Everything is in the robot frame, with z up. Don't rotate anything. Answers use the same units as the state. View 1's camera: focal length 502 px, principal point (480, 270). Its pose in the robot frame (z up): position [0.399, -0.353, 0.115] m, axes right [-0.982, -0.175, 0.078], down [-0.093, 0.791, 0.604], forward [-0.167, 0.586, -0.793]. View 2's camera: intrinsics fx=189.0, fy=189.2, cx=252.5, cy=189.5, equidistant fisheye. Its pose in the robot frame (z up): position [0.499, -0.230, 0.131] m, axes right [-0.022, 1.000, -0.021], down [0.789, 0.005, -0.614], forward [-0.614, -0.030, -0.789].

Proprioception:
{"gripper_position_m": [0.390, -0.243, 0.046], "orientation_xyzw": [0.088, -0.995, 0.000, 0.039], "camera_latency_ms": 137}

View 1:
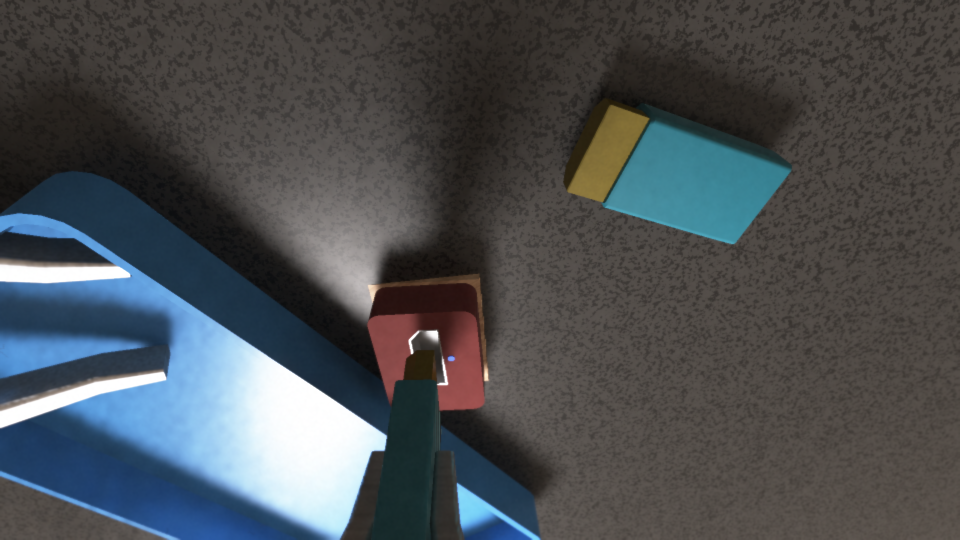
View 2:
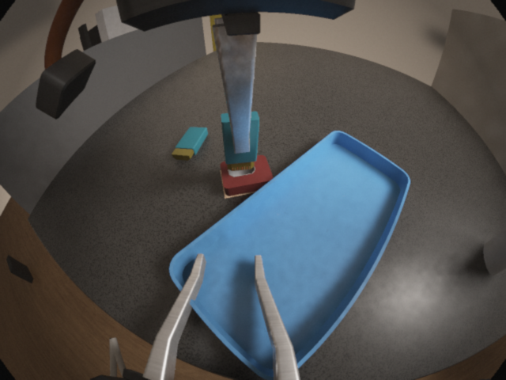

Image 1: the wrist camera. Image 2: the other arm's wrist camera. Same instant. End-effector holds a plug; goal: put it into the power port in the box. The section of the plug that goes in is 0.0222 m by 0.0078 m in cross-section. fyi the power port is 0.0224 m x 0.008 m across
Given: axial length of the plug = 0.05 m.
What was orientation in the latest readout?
[0.088, -0.995, 0.000, 0.039]
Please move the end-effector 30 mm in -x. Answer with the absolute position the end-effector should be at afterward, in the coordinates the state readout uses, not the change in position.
[0.360, -0.243, 0.046]
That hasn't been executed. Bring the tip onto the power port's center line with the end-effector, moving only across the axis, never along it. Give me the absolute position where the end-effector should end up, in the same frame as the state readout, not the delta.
[0.389, -0.242, 0.046]
